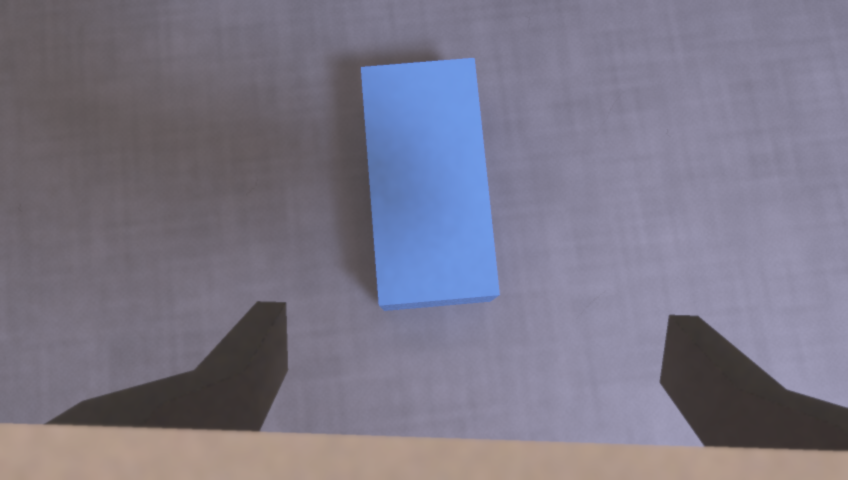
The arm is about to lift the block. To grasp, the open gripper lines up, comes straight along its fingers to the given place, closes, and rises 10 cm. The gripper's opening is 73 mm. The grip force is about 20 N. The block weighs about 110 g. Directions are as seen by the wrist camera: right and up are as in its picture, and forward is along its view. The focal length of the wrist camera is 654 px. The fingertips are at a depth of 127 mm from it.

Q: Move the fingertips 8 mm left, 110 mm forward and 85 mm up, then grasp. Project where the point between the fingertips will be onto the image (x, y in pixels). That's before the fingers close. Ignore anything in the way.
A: (428, 61)

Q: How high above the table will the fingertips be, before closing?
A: 37 mm

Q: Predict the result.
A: The fingers miss it, and close on air.

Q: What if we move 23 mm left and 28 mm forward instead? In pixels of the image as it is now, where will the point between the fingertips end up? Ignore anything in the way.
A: (369, 324)

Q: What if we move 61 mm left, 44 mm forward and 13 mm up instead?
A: (229, 267)
